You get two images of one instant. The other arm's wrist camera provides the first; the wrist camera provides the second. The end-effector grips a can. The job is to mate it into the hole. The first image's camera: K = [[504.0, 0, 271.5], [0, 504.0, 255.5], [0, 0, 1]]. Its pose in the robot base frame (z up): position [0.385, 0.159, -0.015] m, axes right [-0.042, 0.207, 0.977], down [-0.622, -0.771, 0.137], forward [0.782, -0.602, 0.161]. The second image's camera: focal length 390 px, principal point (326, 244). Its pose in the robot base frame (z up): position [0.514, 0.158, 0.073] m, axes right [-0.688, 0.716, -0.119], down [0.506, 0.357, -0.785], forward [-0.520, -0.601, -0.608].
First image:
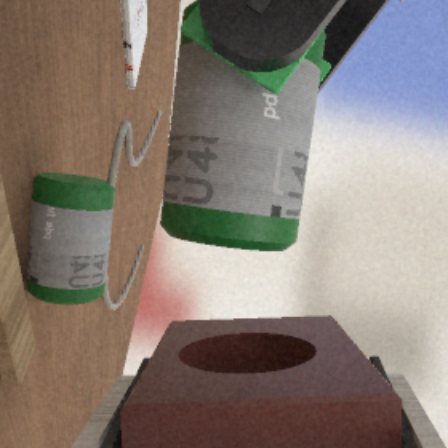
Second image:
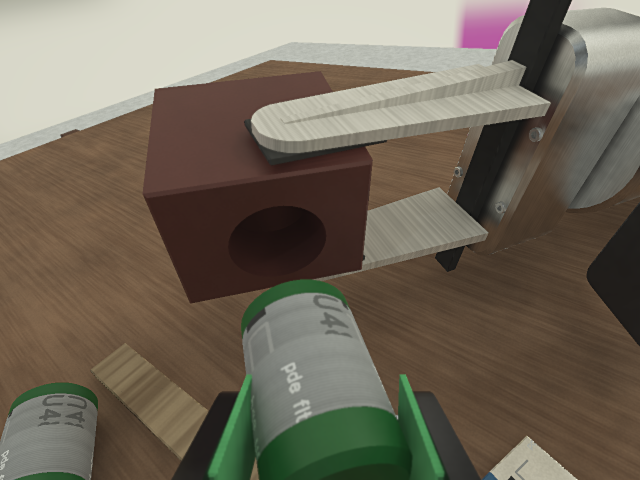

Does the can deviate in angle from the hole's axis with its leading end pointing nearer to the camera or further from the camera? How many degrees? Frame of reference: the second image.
further, 8.6°
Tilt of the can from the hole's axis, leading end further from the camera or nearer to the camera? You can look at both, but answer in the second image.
further
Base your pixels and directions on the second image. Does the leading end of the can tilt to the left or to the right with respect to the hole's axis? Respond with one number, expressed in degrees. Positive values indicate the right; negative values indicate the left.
-1.5
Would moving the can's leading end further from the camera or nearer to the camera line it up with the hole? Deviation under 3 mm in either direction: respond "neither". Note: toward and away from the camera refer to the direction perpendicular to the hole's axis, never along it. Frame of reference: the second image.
nearer
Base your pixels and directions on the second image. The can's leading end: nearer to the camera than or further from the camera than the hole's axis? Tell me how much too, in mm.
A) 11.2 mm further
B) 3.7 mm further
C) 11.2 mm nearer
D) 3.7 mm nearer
B
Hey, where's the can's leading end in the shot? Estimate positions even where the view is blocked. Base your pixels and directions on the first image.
(228, 241)
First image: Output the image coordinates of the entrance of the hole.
(247, 350)
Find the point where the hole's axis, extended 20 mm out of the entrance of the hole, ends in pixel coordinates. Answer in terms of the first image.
(245, 262)
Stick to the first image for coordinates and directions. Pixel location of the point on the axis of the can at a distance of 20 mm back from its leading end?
(239, 149)
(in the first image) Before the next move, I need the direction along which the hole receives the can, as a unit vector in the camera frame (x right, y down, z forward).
[0.02, 0.99, 0.11]
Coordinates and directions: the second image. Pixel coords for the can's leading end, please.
(294, 315)
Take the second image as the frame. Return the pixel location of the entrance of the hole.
(278, 244)
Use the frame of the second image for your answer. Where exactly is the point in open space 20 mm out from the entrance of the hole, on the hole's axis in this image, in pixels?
(290, 294)
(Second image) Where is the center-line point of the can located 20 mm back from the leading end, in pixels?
(311, 376)
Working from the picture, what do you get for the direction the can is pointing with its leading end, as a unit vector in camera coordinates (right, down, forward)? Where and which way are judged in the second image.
[-0.26, -0.58, 0.77]
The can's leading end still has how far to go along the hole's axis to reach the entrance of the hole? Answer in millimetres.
24.7 mm
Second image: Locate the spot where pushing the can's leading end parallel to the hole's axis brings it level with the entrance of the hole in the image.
(279, 252)
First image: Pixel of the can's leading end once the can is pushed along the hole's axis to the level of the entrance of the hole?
(231, 351)
